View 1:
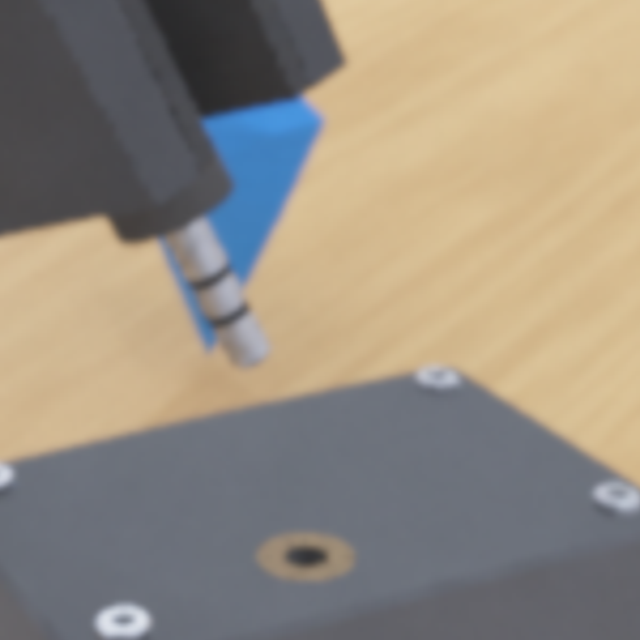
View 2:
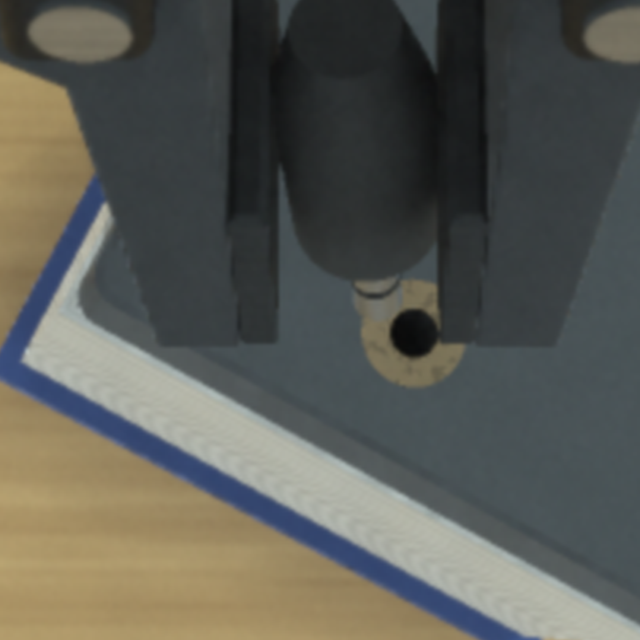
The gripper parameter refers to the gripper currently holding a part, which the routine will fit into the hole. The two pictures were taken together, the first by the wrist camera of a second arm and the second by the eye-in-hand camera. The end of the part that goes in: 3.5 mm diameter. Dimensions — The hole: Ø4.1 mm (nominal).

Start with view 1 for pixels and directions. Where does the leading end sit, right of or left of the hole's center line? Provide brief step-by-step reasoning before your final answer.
Leading end at (253, 360), hole at (306, 556)
Gap along the axis ≈ 21.5 mm
Pushed straight in, it lands at (256, 593)
Its miss has a component of 49.6 px left
Scale that way ≈ 11.47 px/mm
Offset = 49.6 / 11.47 = 4.3 mm
Final answer: Left
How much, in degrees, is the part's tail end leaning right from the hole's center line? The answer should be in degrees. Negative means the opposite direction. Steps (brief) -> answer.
Leading end at (253, 360)
10 mm back along its center line: (198, 254)
If it were straight, that would be at (250, 242)
The difference has a component of 52.1 px left
At about 13.03 px/mm, that's 52.1 / 13.03 = 4.0 mm
Its tail end leans asin(4.0 / 10) = 24° that way, so its leading end points right
Final answer: -24
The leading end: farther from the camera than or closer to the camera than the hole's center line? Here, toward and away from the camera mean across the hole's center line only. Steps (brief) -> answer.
View 1: leading end at (253, 360), hole at (306, 556)
View 2: leading end at (378, 301), hole at (414, 333)
Let g be the gap along the axis, d the offset away from view 1's camera, and s the offset to the right in view 1
s ≈ -4.3 mm
In view 1 it looks 15.7 mm out along the axis: 0.88 g + 0.48 d + 0.01 s = 15.7
In view 2 it looks -1.5 mm out along the axis: 0.25 g + 0.95 d + 0.18 s = -1.5
Solving: g = 21.4 mm, d = -6.4 mm
Final answer: Closer
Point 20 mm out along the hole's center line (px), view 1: (306, 347)
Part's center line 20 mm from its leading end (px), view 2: (362, 169)
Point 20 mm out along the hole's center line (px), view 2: (478, 306)
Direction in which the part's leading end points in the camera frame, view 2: [0.06, 0.30, 0.95]
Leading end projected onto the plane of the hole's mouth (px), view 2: (319, 331)
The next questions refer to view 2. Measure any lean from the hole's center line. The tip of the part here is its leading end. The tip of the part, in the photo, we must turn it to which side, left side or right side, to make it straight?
left
